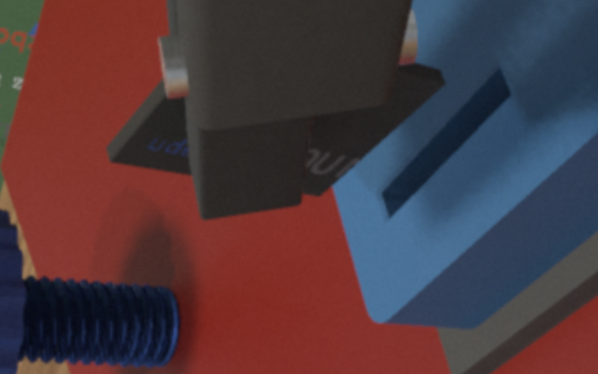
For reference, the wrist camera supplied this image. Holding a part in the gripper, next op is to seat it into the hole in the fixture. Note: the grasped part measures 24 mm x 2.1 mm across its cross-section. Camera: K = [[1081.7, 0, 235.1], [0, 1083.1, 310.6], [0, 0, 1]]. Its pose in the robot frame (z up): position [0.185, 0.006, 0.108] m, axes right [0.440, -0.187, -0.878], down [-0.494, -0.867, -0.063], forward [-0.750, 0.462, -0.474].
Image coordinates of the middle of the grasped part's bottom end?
(377, 137)
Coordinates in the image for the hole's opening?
(438, 147)
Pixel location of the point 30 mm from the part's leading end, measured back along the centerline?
(175, 93)
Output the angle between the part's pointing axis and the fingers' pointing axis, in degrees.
55.8 degrees
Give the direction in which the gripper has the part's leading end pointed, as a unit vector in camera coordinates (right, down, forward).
[0.80, 0.06, 0.60]
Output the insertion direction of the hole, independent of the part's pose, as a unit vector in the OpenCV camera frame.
[0.88, 0.06, 0.47]
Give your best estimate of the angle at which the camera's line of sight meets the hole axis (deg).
52.3 degrees
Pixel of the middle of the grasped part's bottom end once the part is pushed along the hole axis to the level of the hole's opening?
(439, 147)
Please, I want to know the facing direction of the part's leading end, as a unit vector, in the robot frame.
[-0.13, 0.08, -0.99]
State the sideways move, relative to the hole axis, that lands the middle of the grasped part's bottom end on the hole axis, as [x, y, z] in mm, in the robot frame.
[-0.2, 0.2, 0.0]
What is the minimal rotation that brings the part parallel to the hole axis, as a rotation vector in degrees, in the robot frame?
[-4, -7, 0]
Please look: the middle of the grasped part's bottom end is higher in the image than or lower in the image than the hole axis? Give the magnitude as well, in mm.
Lower, 0.1 mm
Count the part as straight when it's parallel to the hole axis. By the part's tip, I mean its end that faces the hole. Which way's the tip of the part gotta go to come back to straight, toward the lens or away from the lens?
Toward
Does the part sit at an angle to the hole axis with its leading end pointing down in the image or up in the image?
Down
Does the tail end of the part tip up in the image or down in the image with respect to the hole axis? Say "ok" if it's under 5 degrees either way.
ok
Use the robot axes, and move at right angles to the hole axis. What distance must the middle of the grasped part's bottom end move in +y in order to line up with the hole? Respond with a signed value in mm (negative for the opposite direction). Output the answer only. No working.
0.2
